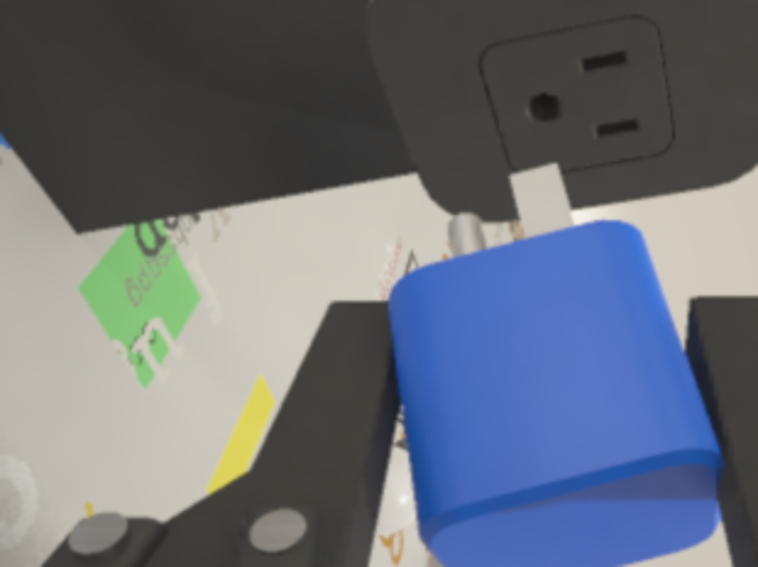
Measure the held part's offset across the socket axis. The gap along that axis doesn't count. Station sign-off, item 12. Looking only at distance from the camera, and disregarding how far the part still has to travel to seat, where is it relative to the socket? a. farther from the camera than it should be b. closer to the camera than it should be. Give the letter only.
b
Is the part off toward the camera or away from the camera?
toward the camera
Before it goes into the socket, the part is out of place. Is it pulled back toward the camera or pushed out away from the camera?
Pulled back
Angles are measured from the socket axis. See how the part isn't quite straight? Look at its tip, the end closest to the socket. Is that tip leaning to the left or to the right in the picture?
Left
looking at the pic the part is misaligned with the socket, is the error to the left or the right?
to the left
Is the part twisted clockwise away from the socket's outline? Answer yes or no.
Yes
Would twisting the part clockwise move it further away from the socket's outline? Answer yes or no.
Yes
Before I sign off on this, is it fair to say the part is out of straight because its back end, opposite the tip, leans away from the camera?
Yes
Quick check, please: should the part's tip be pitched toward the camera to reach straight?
No
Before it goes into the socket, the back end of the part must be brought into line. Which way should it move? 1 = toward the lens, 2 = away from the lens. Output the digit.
1
